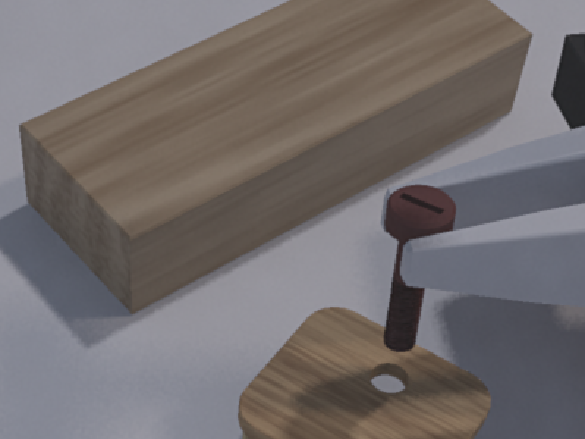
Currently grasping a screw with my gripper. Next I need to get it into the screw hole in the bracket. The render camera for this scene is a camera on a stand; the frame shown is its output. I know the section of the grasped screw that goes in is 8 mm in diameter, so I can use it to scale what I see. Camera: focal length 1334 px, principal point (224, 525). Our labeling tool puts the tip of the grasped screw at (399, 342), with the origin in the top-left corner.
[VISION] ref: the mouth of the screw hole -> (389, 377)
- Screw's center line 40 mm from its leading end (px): (421, 206)
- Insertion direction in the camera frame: [-0.04, 0.53, 0.84]
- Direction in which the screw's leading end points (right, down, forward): [-0.02, 0.63, 0.77]
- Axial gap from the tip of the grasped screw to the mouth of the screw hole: 12.6 mm
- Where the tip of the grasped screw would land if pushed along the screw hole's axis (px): (391, 375)
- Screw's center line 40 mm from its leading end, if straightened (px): (427, 221)
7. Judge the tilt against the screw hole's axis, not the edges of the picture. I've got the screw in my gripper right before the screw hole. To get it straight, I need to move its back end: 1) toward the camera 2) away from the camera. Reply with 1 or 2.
1
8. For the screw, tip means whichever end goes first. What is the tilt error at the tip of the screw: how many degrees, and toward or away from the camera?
6.4° toward the camera
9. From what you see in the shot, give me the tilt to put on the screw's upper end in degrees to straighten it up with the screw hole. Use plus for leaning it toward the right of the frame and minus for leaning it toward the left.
2.9°
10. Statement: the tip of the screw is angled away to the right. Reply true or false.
true
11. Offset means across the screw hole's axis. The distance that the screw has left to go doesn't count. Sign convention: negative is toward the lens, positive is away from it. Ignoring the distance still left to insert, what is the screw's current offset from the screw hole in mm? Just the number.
1.0
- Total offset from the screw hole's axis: 1.0 mm
